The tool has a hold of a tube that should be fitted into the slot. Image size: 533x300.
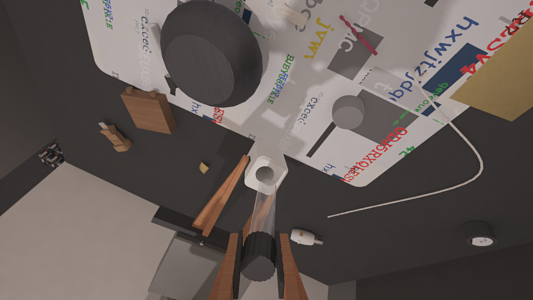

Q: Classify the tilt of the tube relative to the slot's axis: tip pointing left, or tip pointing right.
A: right
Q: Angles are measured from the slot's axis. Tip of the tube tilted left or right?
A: Right
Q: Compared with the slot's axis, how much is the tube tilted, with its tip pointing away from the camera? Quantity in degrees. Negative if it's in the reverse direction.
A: 1
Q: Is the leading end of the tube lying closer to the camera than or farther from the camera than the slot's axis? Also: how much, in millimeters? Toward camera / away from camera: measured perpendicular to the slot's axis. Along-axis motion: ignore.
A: farther, 5.9 mm
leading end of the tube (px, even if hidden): [267, 186]
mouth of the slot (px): [264, 174]
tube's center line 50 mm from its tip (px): [261, 235]
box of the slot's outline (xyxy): [255, 166, 274, 182]
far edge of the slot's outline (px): [265, 182]
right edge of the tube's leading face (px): [275, 185]
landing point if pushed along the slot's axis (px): [266, 181]
